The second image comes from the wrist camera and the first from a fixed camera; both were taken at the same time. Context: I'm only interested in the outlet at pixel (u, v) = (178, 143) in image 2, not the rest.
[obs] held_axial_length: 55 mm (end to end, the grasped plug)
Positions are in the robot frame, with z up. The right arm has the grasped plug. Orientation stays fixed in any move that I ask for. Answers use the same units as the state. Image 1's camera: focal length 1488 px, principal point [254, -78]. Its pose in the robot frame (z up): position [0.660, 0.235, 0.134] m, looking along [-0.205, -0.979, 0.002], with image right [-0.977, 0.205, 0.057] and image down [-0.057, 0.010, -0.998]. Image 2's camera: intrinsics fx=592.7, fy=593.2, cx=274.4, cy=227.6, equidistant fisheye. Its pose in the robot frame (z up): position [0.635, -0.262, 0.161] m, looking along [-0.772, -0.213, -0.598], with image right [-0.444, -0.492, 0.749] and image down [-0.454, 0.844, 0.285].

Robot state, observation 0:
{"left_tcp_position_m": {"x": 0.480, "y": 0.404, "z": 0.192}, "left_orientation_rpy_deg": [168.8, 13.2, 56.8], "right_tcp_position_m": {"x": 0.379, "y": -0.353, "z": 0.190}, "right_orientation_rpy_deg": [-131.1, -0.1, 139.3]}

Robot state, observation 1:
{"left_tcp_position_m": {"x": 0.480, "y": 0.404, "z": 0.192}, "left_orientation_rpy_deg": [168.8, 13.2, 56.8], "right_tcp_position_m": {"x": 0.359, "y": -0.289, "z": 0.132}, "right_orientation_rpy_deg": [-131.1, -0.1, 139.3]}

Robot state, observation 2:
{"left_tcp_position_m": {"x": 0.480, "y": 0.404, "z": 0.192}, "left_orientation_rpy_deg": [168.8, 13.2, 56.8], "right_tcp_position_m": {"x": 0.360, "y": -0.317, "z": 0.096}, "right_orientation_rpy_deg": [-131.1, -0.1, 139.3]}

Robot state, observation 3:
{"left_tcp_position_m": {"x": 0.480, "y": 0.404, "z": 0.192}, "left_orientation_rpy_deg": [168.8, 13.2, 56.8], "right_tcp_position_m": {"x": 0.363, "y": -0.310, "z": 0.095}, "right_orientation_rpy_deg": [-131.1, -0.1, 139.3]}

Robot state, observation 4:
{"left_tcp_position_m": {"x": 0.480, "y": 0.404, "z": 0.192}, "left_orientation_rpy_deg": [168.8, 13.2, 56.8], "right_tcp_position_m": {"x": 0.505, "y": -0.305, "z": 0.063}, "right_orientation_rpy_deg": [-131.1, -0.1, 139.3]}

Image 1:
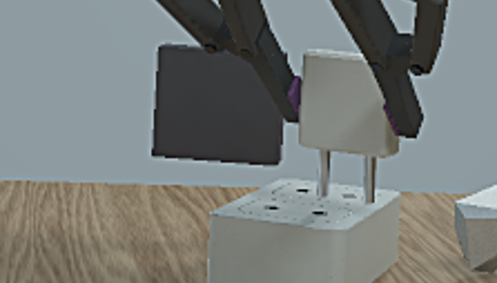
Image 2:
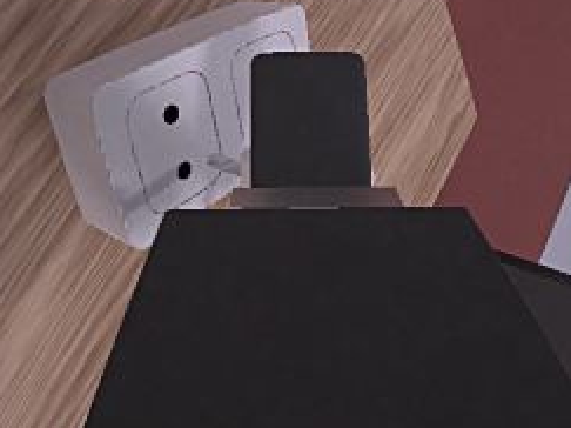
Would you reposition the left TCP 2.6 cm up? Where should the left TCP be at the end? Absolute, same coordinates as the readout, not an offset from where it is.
{"x": 0.480, "y": 0.404, "z": 0.218}
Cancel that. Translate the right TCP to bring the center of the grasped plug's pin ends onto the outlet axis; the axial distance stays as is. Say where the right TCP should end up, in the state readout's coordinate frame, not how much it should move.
{"x": 0.523, "y": -0.309, "z": 0.063}
